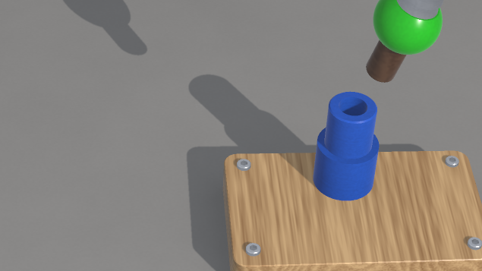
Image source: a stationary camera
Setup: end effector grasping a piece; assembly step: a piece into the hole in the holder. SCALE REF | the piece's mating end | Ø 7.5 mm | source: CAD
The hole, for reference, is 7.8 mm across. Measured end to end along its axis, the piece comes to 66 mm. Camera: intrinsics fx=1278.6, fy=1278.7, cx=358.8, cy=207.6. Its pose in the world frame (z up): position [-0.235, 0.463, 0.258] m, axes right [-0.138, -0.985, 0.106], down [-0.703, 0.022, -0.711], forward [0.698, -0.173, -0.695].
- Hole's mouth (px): [353, 106]
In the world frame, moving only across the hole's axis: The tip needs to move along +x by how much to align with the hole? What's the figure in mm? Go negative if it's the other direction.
18
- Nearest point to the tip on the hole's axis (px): [363, 28]
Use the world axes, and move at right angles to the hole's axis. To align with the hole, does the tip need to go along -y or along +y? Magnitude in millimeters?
+y, 1 mm
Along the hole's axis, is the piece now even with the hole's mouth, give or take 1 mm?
No
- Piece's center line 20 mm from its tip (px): [411, 13]
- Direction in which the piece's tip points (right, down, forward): [-0.36, 0.60, 0.71]
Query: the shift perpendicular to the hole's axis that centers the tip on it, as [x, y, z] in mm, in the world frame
[17.6, 1.5, 0.0]
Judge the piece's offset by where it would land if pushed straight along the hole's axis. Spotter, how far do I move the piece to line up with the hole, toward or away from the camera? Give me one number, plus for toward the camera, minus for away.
-17 mm
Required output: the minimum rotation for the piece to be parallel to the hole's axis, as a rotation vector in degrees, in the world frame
[-14, 7, 0]
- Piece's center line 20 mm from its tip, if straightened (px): [389, 4]
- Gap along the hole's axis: 26 mm
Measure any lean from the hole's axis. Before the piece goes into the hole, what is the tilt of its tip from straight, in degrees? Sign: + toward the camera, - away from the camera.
-4°
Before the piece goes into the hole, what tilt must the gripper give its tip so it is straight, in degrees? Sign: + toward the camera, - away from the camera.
+4°
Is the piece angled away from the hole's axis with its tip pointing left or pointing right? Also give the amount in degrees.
Left, 15°
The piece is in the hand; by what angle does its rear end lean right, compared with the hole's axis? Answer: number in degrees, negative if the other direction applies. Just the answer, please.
15
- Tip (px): [379, 71]
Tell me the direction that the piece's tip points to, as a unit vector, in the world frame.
[0.12, 0.24, -0.96]
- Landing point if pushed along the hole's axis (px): [367, 150]
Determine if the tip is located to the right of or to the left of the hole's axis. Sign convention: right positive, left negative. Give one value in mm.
6
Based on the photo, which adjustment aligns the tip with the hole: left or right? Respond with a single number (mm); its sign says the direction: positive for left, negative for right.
6
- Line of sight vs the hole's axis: 50°
